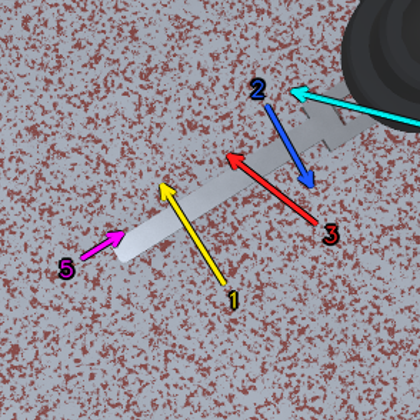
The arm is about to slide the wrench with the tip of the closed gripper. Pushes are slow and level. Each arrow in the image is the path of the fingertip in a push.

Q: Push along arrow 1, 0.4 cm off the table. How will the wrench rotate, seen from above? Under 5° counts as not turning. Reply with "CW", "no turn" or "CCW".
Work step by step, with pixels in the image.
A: The push goes from (223, 283) to (162, 185).
In the image, it goes mostly up.
The center of mass is at (251, 169).
The push's line passes left of the center of mass.
Pushing up, left of the center of mass, turns it clockwise.
Answer: CW
